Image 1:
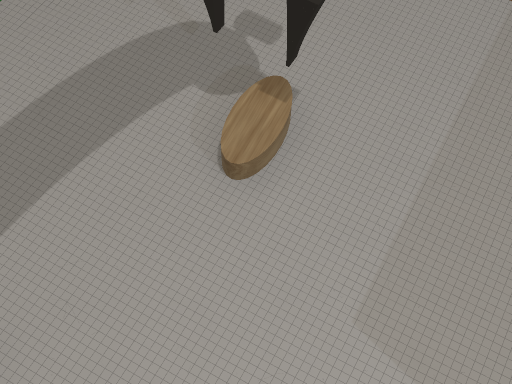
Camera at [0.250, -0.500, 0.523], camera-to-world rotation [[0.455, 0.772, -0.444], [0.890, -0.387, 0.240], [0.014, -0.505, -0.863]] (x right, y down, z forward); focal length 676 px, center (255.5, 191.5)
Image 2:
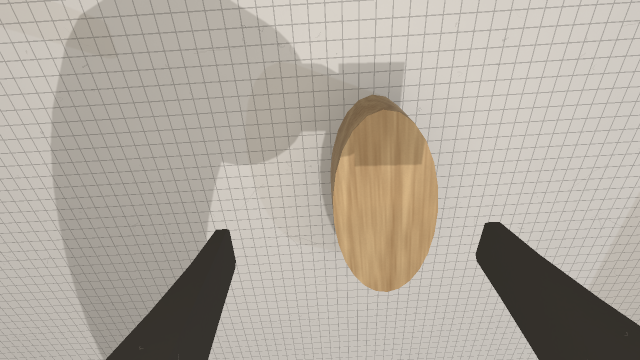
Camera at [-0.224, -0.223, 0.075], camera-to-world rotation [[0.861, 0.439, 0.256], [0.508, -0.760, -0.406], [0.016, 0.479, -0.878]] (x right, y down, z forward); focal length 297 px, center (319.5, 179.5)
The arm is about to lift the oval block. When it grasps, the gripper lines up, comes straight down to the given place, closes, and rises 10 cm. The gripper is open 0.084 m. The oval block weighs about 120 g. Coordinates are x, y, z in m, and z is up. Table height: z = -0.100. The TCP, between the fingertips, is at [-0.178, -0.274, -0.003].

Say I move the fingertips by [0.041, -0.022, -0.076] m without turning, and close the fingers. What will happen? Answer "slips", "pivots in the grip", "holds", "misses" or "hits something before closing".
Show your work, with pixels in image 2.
Open fingertips: [309, 212] and [442, 209]
Their height above the table: 0.021 m
Way in: clear.
The fingers overlap it by 0.012 m from their tips.
Width at the pads: 0.060 m
Once gripped, the pads press on it head-on.
Weight: about 120 g
Center of mass: [380, 201], 0.004 m horizontally from the middle of where it's gripped
The pads can hold that.
Answer: holds

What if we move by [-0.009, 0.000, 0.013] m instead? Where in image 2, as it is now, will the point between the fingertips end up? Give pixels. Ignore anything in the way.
[337, 260]

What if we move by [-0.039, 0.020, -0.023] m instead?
[287, 116]

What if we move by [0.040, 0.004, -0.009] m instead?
[443, 258]

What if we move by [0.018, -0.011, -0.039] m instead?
[364, 218]
